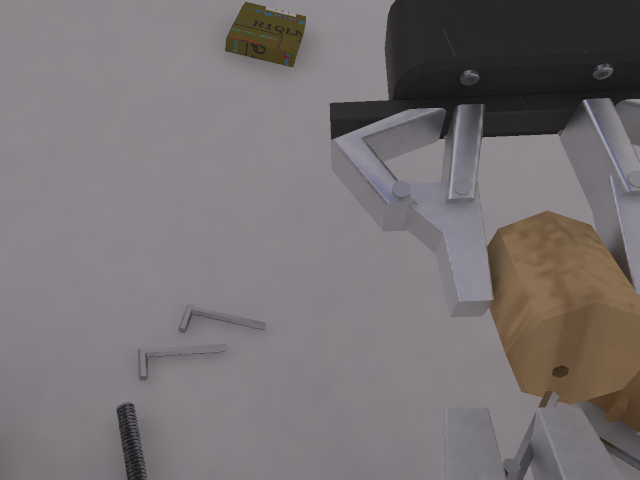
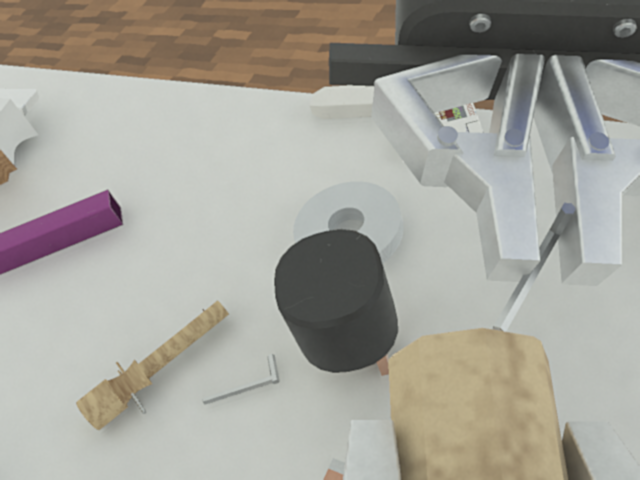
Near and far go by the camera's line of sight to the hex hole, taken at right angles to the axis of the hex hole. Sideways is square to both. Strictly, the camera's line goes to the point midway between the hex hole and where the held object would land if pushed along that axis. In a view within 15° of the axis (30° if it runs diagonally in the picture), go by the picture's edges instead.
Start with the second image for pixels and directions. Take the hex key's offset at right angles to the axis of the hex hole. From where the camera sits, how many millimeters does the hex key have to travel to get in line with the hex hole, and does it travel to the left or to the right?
4 mm, to the left

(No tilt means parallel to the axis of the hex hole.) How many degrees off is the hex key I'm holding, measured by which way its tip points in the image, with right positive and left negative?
-32.2°
